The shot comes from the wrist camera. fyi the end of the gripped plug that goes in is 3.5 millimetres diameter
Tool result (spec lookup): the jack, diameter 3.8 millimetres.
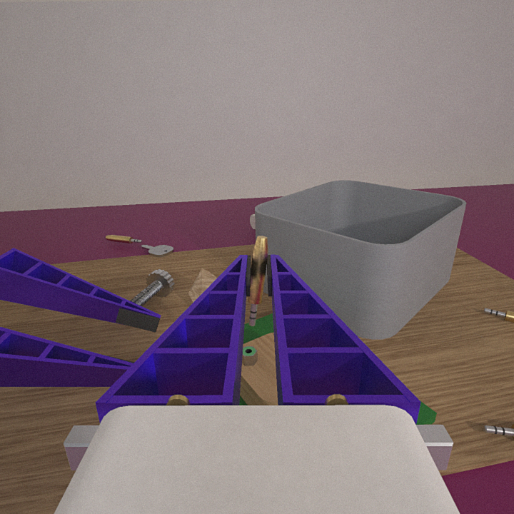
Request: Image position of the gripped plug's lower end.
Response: (251, 325)
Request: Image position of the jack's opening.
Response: (248, 351)
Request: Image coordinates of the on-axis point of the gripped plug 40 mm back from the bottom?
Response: (260, 254)
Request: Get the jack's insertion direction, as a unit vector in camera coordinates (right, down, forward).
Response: [0.03, 0.91, 0.42]
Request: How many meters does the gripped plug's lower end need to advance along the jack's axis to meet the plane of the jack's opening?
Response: 0.0163 m
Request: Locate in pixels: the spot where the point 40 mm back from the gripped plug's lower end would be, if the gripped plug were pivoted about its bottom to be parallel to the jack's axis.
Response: (249, 258)
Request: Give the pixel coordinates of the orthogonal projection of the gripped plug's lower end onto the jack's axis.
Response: (247, 326)
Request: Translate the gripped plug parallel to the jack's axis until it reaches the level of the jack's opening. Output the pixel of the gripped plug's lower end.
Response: (252, 349)
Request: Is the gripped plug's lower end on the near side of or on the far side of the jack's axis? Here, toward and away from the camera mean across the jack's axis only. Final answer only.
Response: far side
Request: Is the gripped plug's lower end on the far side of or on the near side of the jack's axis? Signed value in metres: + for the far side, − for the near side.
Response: 0.0014
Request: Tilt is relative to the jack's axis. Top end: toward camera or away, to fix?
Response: toward
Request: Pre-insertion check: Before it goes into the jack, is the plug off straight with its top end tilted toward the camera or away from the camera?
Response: Its top end is tilted 8° away from the camera.
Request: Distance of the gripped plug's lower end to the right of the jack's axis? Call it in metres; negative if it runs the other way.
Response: 0.0024
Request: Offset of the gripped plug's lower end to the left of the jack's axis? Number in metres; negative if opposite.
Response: -0.0024
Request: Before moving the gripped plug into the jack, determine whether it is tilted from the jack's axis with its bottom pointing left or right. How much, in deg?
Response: left, 8°
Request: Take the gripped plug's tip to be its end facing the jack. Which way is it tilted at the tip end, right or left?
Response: left
